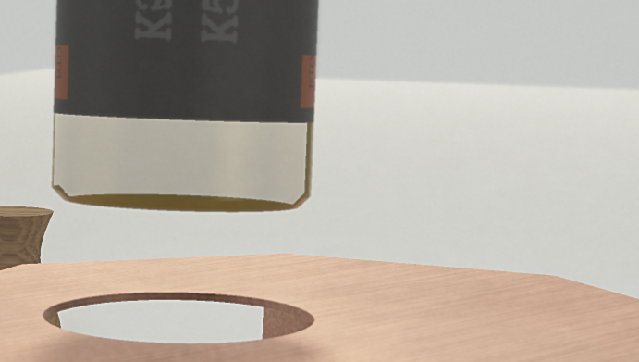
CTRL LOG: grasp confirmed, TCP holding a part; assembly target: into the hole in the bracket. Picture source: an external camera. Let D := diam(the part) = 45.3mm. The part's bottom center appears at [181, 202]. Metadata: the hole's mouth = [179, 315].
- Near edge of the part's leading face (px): [181, 211]
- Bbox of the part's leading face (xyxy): [63, 193, 298, 212]
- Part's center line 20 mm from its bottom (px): [185, 87]
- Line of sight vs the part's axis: 86°
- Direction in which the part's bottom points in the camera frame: [-0.04, 1.00, 0.07]
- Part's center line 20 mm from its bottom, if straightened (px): [183, 87]
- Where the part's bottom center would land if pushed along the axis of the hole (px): [178, 316]
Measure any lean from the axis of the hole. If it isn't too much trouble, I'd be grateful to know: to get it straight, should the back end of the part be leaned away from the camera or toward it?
Toward
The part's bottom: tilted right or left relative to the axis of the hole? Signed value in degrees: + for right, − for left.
-1
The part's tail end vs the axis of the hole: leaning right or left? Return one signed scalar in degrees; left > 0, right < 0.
-1
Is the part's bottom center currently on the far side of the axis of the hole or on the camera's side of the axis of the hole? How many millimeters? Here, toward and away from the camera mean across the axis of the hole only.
0.6 mm to the camera's side
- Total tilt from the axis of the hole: 3°
